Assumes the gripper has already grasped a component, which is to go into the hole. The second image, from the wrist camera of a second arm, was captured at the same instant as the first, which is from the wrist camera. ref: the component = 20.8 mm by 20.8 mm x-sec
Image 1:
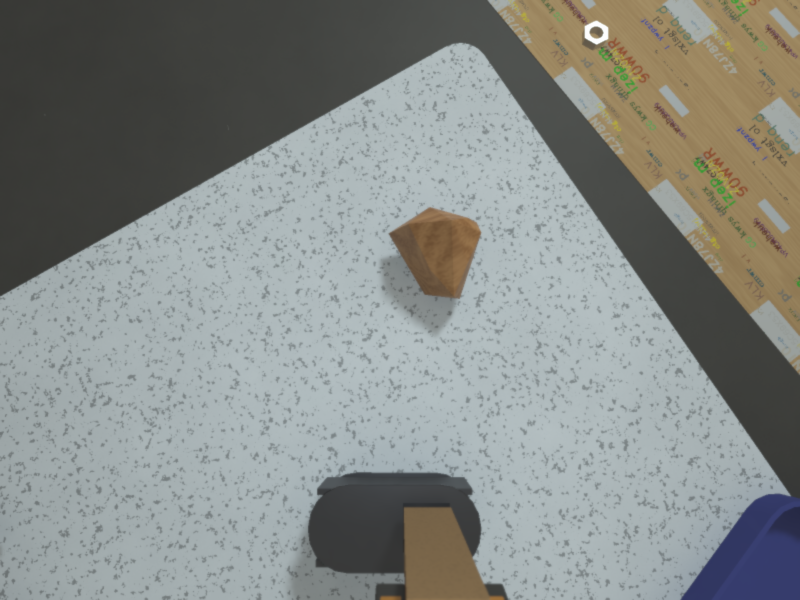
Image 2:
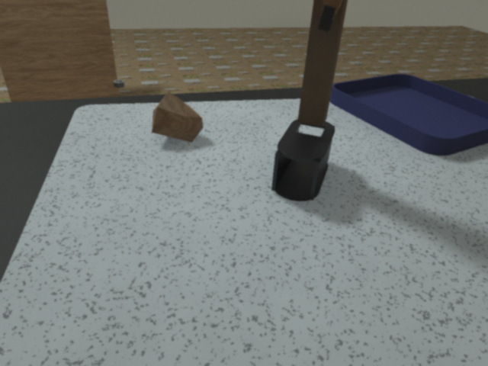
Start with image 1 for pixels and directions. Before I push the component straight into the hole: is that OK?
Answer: Yes. It's lined up and straight, so guide it straight in.
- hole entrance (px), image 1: (426, 527)
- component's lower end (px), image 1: (427, 532)
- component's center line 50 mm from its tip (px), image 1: (434, 569)
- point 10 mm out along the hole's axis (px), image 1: (427, 533)
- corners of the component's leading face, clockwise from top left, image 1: (403, 507), (450, 507), (451, 557), (403, 557)
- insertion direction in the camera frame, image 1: [0.01, 0.16, 0.99]
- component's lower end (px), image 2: (312, 120)
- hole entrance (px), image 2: (310, 129)
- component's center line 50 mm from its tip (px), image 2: (321, 59)
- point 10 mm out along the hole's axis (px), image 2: (312, 118)
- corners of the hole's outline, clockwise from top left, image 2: (301, 122), (325, 126), (320, 136), (295, 131)
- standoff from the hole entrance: 8.3 mm
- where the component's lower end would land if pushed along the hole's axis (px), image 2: (310, 129)
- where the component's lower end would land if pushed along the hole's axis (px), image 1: (426, 527)
